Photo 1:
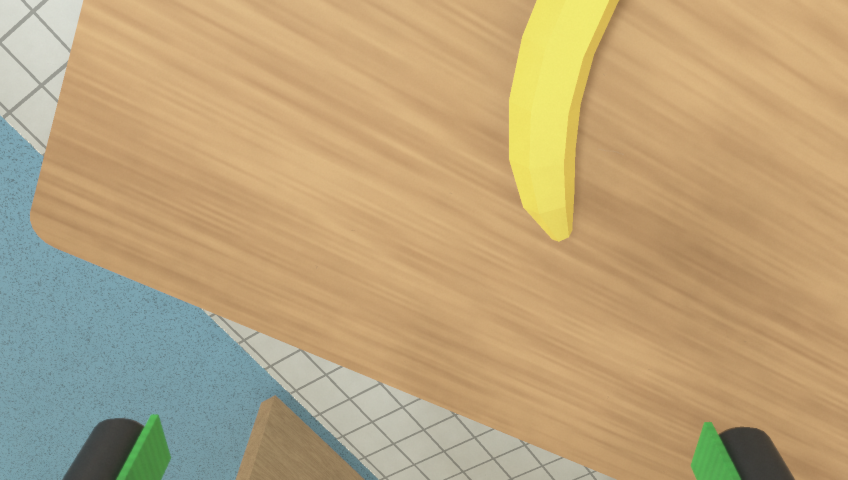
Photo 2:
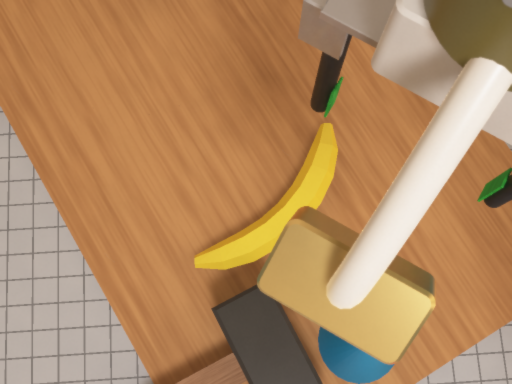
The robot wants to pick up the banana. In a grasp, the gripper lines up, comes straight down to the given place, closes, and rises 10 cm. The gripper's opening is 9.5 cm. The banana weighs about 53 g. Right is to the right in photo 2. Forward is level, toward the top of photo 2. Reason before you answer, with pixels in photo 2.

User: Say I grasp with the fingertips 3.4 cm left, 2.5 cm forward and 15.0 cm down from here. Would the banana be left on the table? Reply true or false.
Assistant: Open fingertips: [265, 144] and [370, 203]
Their height above the table: 0.8 cm
Way in: clear.
The fingers overlap it by 1.4 cm from their tips.
Width at the pads: 2.6 cm
Once gripped, the pads press on it about 5° from head-on.
Weight: about 53 g
Center of mass: [283, 209], 4.0 cm horizontally from the middle of where it's gripped
The pads can hold that.
Answer: false
